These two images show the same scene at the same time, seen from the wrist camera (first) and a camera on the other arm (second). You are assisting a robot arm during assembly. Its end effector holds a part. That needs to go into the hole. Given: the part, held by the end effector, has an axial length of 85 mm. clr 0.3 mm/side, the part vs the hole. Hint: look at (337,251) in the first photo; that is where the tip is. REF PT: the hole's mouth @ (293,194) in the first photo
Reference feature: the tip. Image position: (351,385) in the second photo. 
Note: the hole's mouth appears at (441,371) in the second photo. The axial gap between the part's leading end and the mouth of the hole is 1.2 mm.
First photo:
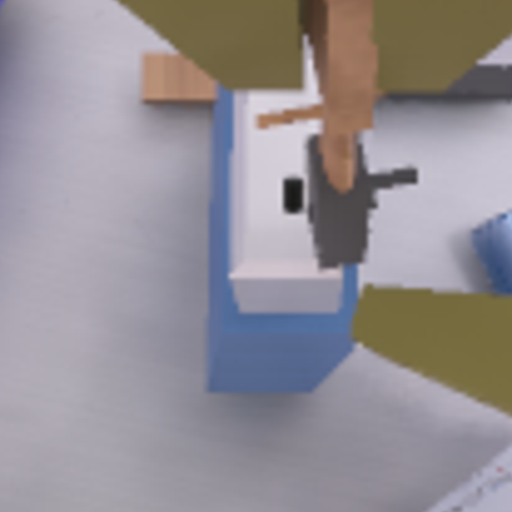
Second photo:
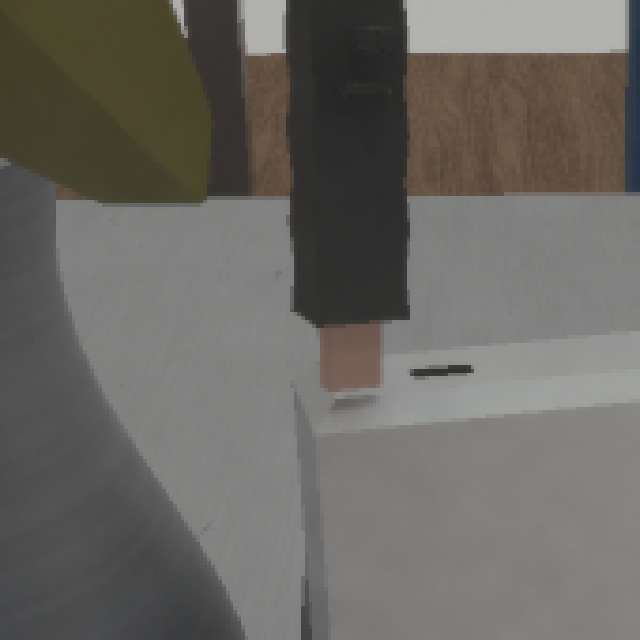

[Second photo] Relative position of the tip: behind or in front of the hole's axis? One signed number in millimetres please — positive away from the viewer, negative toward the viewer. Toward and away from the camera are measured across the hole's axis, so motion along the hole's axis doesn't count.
-6.7
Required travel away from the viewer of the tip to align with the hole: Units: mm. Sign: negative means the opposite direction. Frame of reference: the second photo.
6.7
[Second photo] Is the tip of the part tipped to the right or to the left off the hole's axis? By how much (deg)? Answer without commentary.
Left, 3°
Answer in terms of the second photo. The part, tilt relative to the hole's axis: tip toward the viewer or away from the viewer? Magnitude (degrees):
Toward, 2°
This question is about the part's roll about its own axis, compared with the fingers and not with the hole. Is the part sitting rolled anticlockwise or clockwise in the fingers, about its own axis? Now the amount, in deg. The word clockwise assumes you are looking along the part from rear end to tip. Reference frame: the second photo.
Hard to tell from this view: somewhere between 2° clockwise and 28° anticlockwise. I'd look again from closer, or from another side.
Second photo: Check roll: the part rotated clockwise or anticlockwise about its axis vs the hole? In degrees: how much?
Hard to tell from this view: somewhere between 5° anticlockwise and 35° anticlockwise. I'd look again from closer, or from another side.
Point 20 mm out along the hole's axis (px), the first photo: (291,148)
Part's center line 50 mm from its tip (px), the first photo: (338,98)
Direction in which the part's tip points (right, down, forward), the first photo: [0.00, 0.27, 0.96]
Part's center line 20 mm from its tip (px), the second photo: (346,100)
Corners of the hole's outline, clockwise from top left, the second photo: (407,369), (469,363), (476,372), (413,378)
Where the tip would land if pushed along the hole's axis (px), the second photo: (352,402)
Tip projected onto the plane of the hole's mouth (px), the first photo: (337,253)
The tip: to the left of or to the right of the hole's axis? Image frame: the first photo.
Right
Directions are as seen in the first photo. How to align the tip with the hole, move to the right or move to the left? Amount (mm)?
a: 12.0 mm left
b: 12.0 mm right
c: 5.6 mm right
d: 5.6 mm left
d
